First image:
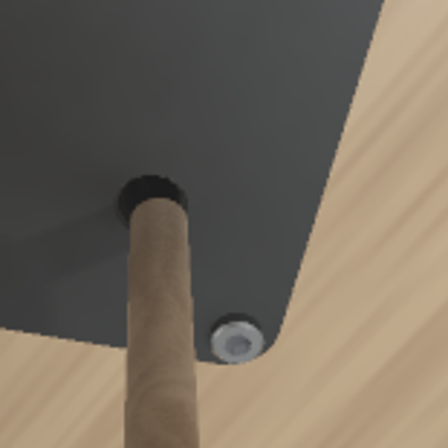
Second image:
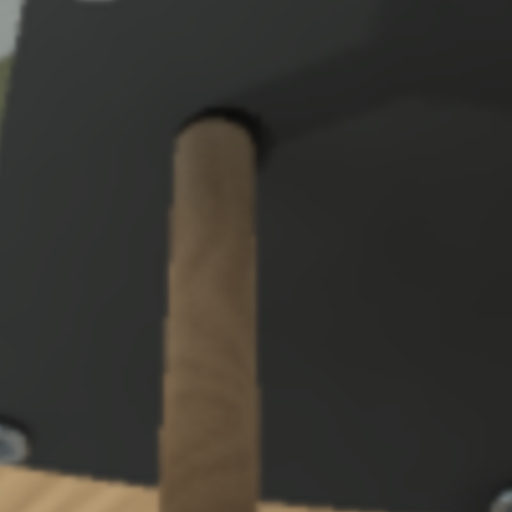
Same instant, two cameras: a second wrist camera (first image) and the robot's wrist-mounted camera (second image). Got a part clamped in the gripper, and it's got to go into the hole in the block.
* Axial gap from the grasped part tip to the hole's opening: 2 mm
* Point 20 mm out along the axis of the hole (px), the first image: (149, 324)
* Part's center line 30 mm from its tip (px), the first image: (161, 413)
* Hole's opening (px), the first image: (150, 205)

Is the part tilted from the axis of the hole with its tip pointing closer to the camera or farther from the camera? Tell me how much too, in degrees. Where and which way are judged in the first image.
Farther, 3°

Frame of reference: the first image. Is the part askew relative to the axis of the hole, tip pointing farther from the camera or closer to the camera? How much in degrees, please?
Farther, 3°
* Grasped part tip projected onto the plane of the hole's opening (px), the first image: (158, 212)
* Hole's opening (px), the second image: (225, 145)
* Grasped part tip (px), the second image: (214, 149)

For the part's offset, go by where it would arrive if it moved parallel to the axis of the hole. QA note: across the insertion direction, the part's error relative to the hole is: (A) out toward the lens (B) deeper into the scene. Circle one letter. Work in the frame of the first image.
B

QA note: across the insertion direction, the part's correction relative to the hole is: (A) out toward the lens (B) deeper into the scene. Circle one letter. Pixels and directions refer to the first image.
A
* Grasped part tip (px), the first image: (158, 222)
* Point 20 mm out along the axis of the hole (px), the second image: (226, 296)
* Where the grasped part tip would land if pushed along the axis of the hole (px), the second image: (214, 136)
